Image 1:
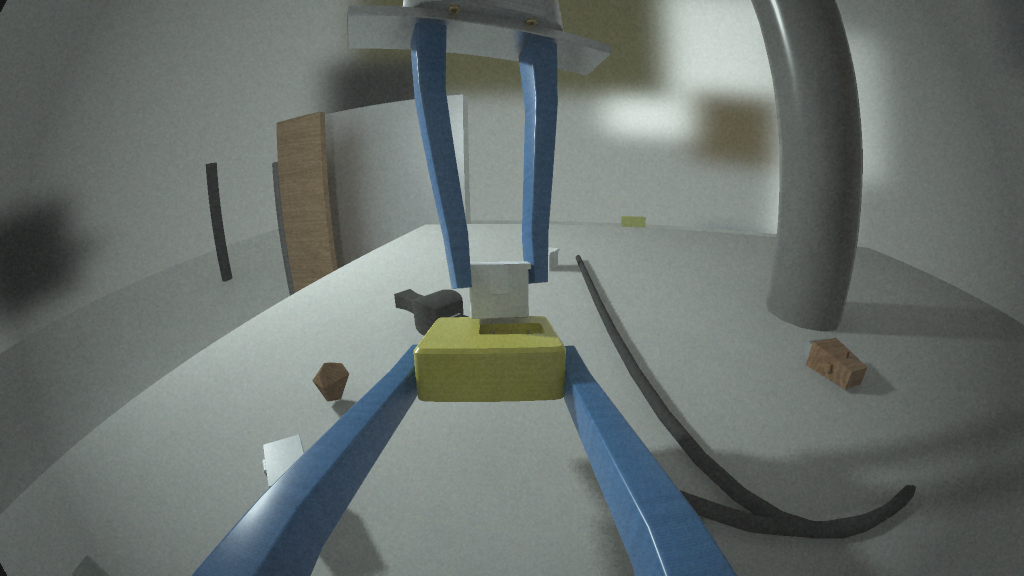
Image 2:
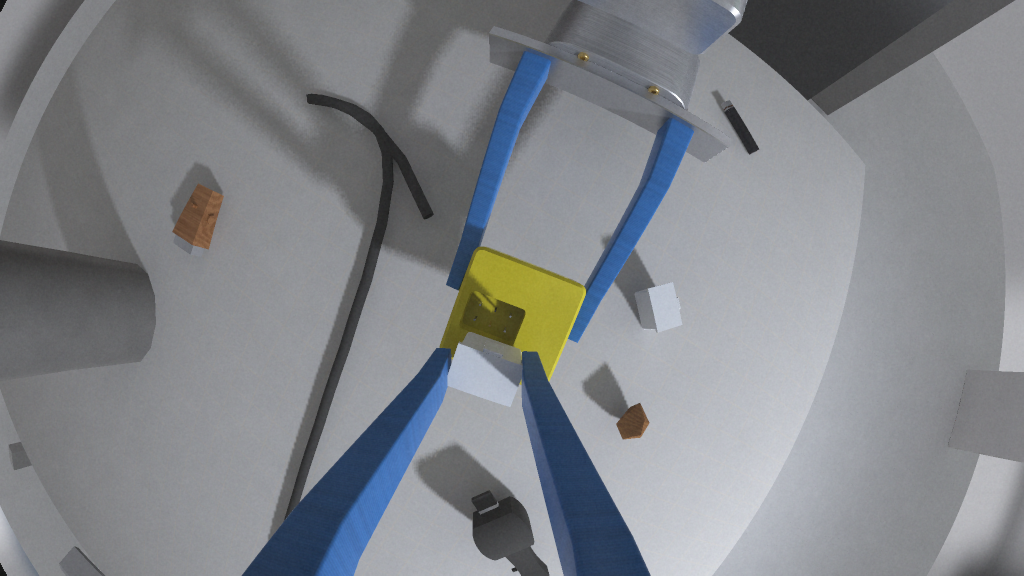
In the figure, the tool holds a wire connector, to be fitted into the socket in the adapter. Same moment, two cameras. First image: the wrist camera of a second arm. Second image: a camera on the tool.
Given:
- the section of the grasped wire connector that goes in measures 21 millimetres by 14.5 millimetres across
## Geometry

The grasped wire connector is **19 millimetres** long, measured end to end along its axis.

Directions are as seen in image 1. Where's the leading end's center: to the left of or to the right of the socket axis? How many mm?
left, 4 mm

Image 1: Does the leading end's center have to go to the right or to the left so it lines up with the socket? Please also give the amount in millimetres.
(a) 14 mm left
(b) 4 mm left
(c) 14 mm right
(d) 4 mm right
d

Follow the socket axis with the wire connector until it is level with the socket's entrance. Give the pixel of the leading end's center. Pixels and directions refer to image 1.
(499,319)

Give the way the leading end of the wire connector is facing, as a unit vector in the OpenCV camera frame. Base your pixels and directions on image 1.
[0.02, 0.99, 0.13]

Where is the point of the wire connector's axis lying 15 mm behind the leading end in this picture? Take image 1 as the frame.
(498,274)

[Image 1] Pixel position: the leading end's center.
(499,314)

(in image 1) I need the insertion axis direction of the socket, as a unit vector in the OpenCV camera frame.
[0.01, 0.99, 0.13]

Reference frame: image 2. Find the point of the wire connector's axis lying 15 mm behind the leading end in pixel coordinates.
(485,371)

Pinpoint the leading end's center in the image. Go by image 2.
(488,358)

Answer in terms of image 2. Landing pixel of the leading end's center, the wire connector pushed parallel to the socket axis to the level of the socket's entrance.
(489,356)

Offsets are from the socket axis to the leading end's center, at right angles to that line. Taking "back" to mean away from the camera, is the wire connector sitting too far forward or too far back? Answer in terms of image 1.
too far back

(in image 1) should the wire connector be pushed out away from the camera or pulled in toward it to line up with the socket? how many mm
pulled in toward the camera, 14 mm

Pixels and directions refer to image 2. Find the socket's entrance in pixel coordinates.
(492,319)

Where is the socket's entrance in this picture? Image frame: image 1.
(511,328)

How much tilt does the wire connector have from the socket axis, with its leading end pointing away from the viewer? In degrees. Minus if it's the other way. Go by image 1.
0

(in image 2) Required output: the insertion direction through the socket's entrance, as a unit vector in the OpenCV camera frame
[0.00, -0.11, 0.99]

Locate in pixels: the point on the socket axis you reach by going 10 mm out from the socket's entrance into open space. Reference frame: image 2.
(490,324)

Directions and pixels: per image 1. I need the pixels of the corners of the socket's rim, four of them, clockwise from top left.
(480,323), (540,322), (545,333), (478,334)

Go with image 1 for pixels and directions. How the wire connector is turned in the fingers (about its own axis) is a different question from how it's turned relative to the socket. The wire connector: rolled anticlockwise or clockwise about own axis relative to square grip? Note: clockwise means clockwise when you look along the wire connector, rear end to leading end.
clockwise
